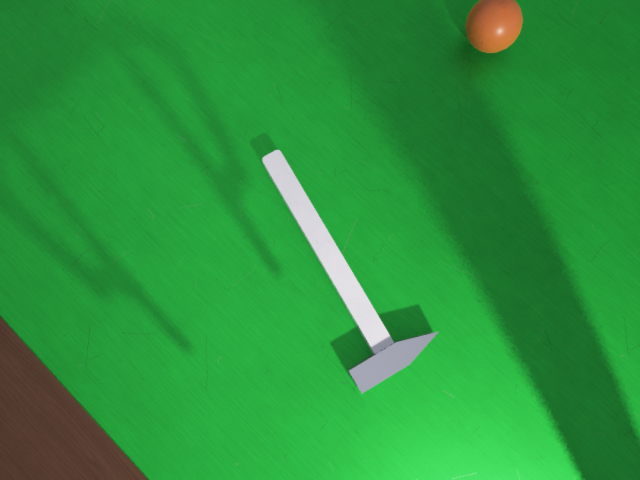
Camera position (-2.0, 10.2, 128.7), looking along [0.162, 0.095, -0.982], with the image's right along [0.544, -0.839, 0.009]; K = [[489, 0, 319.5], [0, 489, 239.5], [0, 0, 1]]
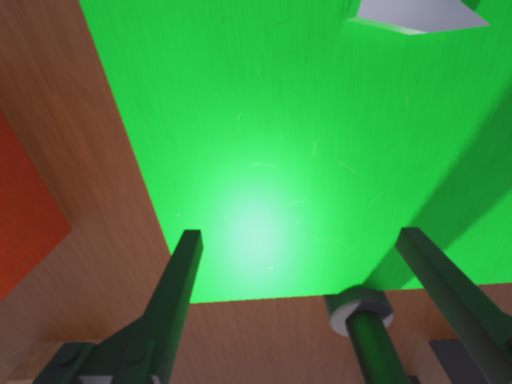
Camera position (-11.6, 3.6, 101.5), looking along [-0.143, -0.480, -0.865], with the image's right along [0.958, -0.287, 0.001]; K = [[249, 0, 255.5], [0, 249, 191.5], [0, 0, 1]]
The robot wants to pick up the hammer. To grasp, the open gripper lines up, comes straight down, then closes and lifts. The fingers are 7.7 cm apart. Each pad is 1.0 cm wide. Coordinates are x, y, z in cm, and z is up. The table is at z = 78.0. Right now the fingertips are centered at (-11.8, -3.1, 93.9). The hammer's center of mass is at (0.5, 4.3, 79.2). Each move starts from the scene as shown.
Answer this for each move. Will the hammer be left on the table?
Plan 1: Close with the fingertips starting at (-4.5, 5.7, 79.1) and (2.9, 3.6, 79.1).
No
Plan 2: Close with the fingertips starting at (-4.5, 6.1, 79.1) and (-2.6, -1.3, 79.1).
Yes
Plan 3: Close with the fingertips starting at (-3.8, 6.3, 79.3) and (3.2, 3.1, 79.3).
No
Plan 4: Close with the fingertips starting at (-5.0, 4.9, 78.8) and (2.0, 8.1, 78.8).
Yes
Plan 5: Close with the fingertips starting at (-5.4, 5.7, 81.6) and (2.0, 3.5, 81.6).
Yes
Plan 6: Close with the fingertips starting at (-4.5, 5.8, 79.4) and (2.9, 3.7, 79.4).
No
